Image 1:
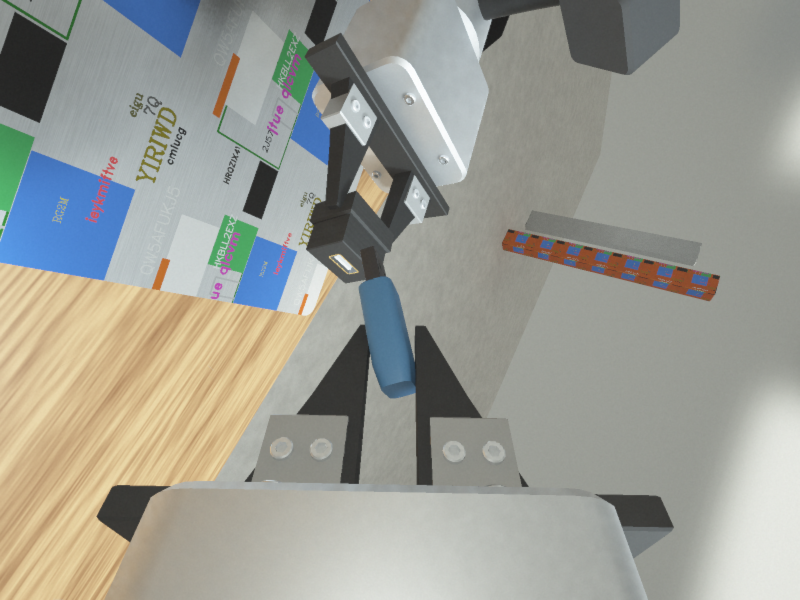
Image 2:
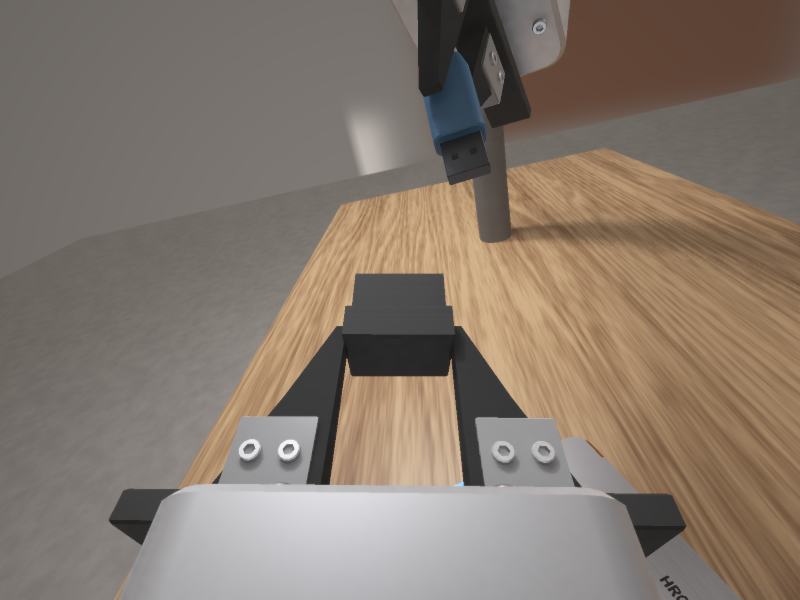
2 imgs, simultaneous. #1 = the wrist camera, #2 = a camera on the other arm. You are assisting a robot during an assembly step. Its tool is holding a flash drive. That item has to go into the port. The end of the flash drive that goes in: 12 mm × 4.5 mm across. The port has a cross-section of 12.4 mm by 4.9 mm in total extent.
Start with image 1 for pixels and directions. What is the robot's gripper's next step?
Tilt the flash drive's back end 20° to the left and 6° away from the viewer, pivoting on its tip. Roll it 17° anticlockwise, as seen from its back end. Move the flash drive 9 mm to the left and 35 mm away from the viewer. Then push it straight in.
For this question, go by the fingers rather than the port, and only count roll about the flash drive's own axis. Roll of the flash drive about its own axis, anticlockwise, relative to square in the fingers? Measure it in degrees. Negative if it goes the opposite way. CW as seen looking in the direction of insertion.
13
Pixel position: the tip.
(372, 258)
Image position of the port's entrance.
(343, 264)
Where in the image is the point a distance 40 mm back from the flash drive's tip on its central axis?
(398, 382)
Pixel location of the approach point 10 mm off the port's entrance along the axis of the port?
(338, 285)
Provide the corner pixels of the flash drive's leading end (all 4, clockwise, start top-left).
(359, 249), (373, 245), (384, 266), (370, 270)
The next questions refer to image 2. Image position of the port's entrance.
(399, 292)
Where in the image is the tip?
(469, 175)
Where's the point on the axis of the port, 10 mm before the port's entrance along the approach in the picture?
(400, 269)
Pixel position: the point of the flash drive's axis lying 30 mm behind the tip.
(449, 95)
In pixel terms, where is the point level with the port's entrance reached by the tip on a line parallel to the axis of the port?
(476, 213)
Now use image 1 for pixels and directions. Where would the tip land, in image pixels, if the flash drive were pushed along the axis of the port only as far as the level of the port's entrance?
(381, 215)
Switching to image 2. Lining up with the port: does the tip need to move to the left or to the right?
Left
